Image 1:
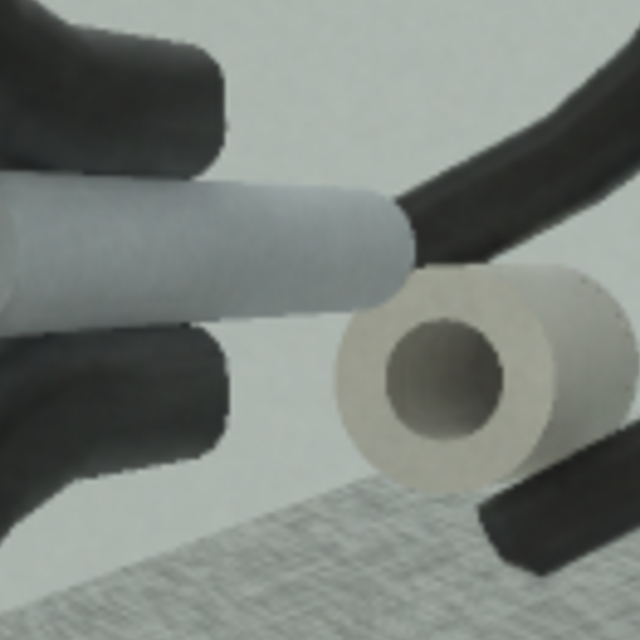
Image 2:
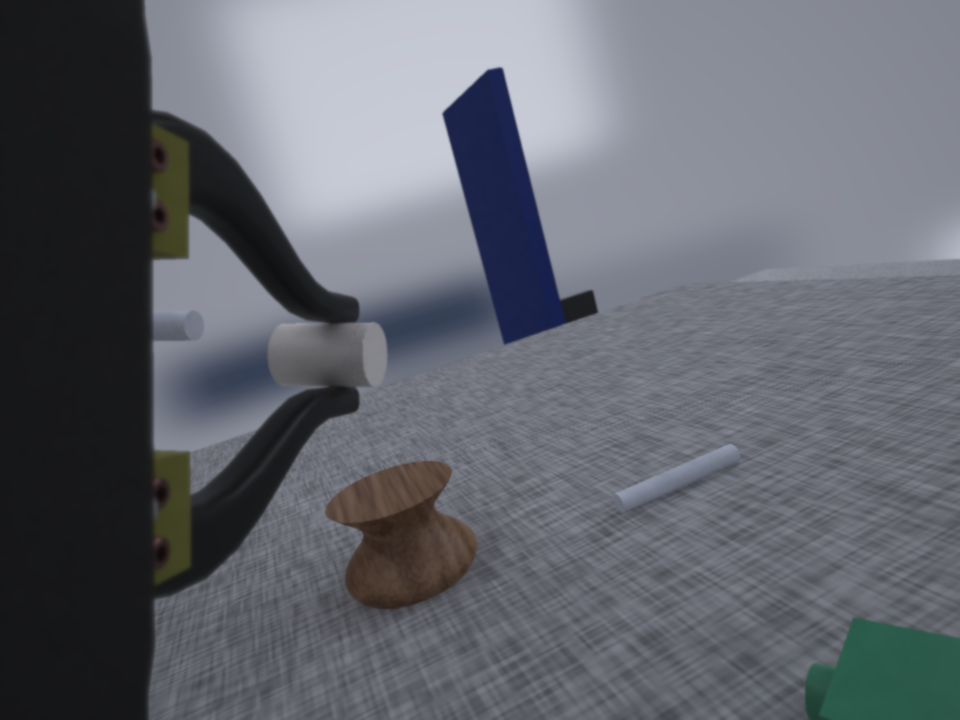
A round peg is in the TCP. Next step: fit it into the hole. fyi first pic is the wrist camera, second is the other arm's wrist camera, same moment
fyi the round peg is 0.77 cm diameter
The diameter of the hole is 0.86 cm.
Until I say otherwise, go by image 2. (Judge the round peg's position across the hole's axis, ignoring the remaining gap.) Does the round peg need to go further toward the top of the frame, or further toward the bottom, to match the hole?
Further toward the bottom

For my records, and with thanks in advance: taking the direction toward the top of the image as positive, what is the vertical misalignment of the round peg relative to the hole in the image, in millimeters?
+7.7 mm

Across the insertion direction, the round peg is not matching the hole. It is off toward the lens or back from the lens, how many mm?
Toward the lens, 5.2 mm.

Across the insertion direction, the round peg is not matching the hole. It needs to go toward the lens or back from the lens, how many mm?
Back from the lens, 5.2 mm.

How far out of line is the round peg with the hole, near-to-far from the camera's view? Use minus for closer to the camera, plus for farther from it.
-5.2 mm
